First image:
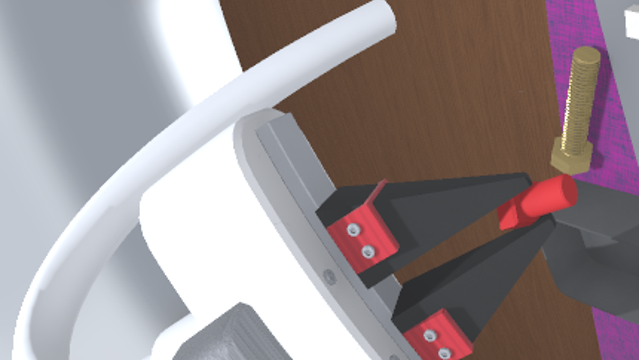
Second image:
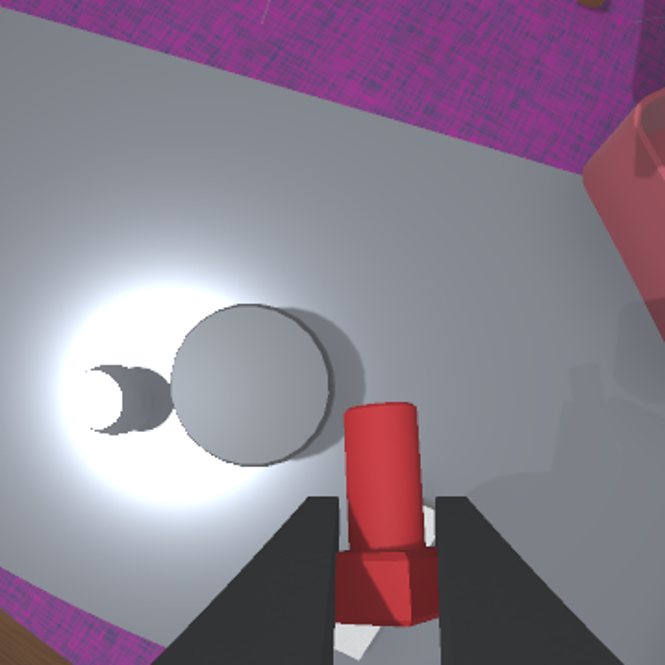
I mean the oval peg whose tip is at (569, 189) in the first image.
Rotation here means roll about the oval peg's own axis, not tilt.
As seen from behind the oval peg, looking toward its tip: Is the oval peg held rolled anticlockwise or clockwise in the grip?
Anticlockwise
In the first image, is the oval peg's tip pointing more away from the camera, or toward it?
Toward
